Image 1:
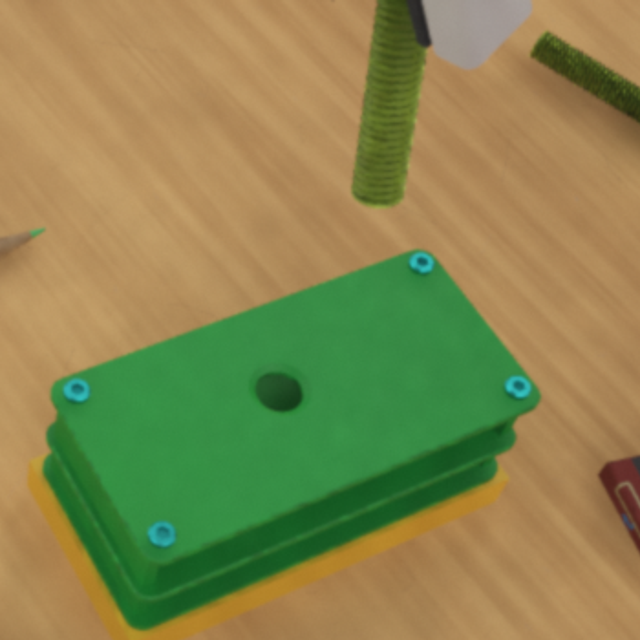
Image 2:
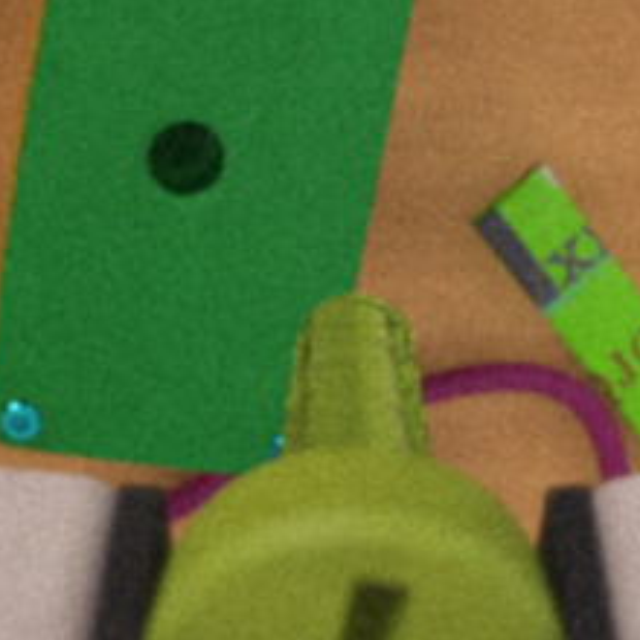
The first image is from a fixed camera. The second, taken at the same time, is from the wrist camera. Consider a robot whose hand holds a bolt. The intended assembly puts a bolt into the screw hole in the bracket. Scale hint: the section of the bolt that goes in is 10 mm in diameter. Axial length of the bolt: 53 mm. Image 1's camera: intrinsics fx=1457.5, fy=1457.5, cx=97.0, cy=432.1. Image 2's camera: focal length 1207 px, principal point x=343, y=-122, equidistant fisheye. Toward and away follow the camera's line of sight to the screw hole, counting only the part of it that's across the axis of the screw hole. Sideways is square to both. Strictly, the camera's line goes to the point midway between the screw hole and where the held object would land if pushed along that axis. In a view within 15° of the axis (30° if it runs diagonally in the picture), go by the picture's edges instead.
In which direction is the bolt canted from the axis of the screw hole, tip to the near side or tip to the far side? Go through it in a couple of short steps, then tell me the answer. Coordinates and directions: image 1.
Tip at x=377, y=194
30 mm back along its center line: x=399, y=47
If it were straight, that would be at x=421, y=73
The difference has a component of 22.8 px to the far side
At about 3.95 px/mm, that's 22.8 / 3.95 = 5.8 mm
Its rear end leans asin(5.8 / 30) = 11° that way, so its tip points to the near side
Answer: near side
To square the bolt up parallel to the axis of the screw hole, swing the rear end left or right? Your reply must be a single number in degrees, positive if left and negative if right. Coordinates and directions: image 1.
-10
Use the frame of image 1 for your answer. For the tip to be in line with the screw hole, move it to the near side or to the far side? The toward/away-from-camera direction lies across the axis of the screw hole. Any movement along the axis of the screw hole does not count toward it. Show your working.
Image 1: tip at x=377, y=194, screw hole at x=280, y=389
Image 2: tip at x=355, y=345, screw hole at x=186, y=160
Let g be the gap along the axis, d the offset away from image 1's camera, and s the offset to the right in image 1
s ≈ 5.6 mm
In image 1 it looks 39.7 mm out along the axis: 0.6 g + 0.8 d - 0.01 s = 39.7
In image 2 it looks 20.5 mm out along the axis: 0.26 g - 0.96 d - 0.15 s = 20.5
Solving: g = 70.5 mm, d = -3.1 mm
Answer: far side
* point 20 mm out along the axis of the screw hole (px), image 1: x=298, y=336
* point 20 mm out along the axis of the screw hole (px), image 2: x=204, y=197
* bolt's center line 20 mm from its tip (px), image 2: x=355, y=432
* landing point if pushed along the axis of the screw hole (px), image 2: x=233, y=158
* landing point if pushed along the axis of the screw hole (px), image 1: x=299, y=408
